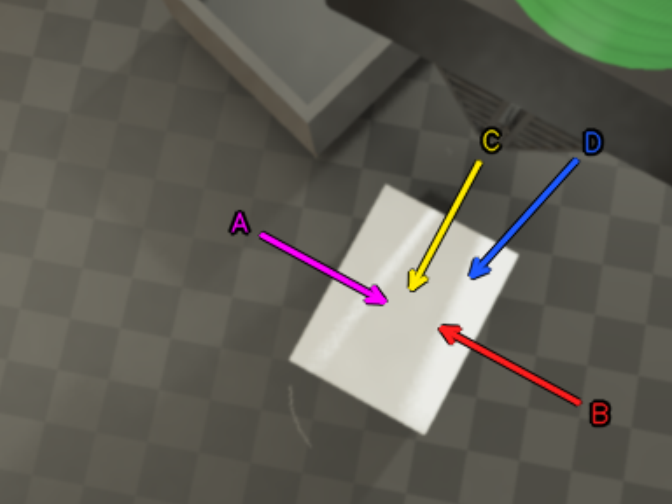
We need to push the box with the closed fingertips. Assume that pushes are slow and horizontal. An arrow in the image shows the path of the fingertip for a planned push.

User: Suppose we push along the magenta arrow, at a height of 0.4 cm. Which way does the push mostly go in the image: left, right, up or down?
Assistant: right

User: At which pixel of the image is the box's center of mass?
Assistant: (402, 308)

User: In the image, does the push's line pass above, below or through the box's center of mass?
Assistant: Through it

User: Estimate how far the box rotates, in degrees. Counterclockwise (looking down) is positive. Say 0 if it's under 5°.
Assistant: 0
